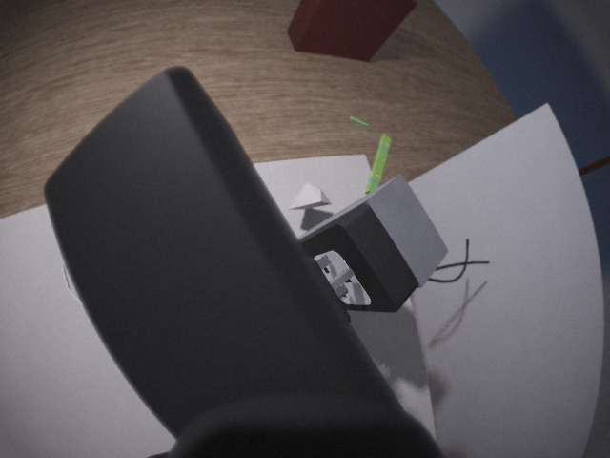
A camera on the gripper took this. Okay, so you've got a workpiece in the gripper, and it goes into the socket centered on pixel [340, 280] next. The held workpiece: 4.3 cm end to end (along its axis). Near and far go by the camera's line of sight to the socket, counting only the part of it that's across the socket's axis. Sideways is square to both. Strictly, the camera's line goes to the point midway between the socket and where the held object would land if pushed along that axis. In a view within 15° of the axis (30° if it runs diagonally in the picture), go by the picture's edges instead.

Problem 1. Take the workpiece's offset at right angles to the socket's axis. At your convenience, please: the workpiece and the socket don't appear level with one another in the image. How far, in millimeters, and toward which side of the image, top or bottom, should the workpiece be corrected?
Toward the bottom, 2 mm
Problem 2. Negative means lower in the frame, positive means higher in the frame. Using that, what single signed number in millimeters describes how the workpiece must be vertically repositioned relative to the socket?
-2 mm
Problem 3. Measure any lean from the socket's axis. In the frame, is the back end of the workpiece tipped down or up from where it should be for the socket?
up
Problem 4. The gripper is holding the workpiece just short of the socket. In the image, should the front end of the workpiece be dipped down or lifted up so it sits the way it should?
up
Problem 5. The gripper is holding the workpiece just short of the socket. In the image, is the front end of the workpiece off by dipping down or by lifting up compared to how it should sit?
down
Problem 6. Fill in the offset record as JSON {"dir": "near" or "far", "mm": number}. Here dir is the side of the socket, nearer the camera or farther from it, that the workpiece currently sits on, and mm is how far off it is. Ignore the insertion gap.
{"dir": "near", "mm": 18}
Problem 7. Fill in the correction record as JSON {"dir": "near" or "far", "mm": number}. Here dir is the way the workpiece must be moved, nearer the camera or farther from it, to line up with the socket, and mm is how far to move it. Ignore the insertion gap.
{"dir": "far", "mm": 18}
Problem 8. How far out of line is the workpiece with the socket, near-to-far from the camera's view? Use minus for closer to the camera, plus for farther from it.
-18 mm
